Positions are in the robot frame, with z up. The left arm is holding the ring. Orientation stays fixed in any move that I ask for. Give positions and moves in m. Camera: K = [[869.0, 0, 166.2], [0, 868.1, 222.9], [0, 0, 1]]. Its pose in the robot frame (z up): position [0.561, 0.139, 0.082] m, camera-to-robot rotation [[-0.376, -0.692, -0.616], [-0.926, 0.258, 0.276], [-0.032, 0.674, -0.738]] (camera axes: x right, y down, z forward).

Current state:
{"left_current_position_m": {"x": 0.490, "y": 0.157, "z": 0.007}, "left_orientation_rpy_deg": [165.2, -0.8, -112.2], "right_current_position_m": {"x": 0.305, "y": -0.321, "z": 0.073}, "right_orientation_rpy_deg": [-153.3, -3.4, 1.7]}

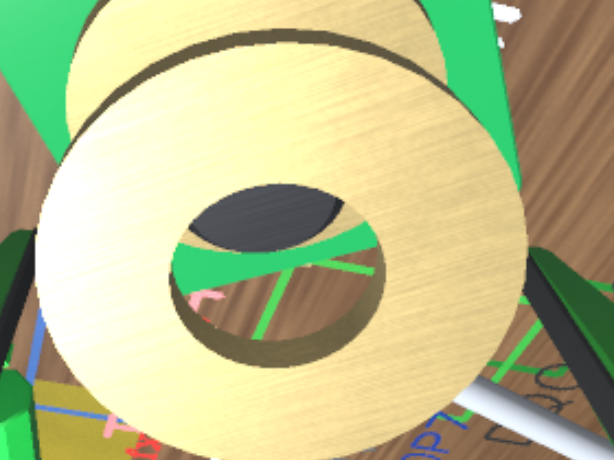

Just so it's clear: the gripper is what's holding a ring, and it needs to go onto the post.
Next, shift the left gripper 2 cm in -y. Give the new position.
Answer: {"x": 0.490, "y": 0.137, "z": 0.007}
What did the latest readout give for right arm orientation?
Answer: [-153.3, -3.4, 1.7]
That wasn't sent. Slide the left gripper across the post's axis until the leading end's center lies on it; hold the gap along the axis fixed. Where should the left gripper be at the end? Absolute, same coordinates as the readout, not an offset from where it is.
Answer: {"x": 0.489, "y": 0.159, "z": 0.007}
